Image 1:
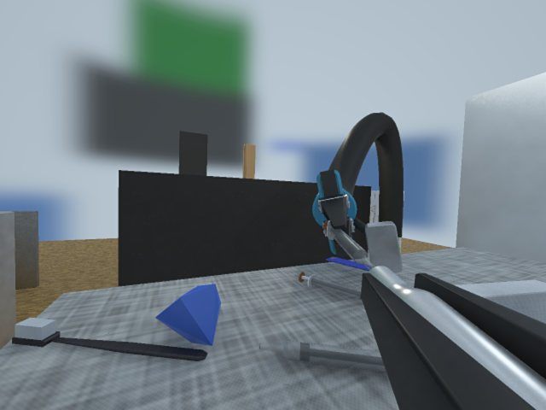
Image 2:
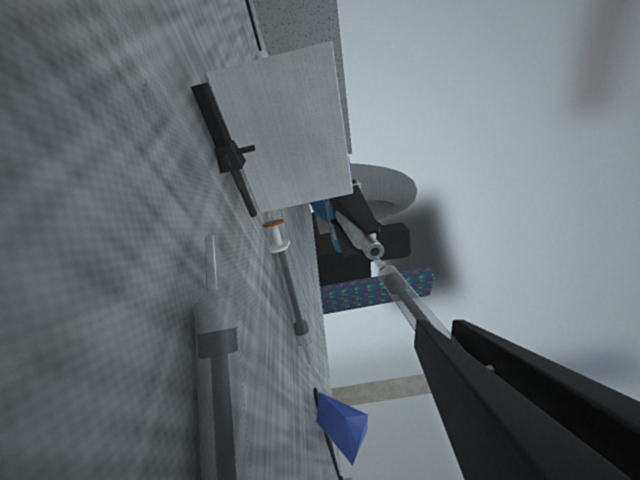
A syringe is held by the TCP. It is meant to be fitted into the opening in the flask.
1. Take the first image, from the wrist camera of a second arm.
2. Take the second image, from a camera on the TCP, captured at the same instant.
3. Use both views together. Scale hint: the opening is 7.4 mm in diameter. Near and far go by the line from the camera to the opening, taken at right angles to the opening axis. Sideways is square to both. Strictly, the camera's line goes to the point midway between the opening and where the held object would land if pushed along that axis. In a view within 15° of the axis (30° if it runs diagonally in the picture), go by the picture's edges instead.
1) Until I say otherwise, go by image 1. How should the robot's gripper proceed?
Shift the syringe 1.4 mm left and 12.2 mm toward the camera. Then slide it straight in.
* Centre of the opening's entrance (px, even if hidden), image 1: (379, 278)
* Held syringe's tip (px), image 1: (372, 269)
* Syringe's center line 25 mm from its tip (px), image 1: (357, 253)
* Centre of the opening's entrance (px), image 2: (375, 251)
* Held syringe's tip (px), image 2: (375, 258)
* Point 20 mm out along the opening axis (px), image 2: (384, 264)
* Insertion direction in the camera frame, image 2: [-0.13, -0.37, 0.92]
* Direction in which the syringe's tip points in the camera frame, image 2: [-0.13, -0.37, 0.92]
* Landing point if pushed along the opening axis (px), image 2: (363, 242)
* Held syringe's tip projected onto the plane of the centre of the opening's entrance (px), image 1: (397, 293)

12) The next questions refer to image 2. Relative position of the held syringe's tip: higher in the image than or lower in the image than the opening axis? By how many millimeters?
Higher, 8.1 mm

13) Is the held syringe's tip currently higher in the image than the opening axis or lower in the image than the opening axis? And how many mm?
Higher, 8.1 mm

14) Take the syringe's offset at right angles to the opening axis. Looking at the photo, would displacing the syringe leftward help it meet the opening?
No

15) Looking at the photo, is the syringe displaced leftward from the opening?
Yes
